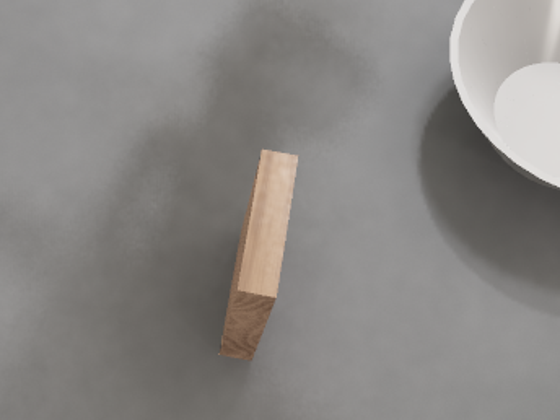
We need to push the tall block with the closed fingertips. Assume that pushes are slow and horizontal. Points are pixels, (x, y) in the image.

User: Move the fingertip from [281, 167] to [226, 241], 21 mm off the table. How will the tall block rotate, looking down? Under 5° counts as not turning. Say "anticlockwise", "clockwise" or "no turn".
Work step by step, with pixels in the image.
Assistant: In the image, it goes mostly down.
The center of mass is at [256, 260]. Projected to the push's height, it's at [252, 274].
The push's line passes left of the center of mass.
Pushing down, left of the center of mass, turns it counterclockwise.
Answer: anticlockwise
